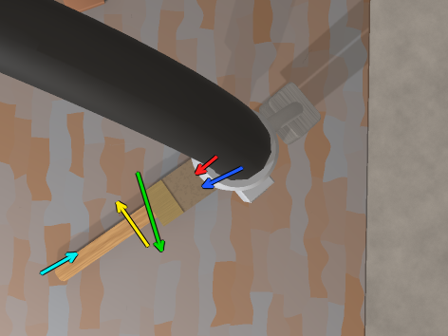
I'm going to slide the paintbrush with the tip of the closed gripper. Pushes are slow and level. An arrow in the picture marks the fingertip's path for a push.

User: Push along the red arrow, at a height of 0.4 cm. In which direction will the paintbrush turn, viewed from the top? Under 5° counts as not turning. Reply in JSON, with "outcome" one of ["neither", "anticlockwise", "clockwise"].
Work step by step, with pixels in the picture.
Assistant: The push goes from (216, 157) to (196, 173).
In the picture, it goes mostly left.
The center of mass is at (147, 213).
The push's line passes through the center of mass.
Pushing left, through the center of mass, slides it with almost no turn.
Answer: {"outcome": "neither"}
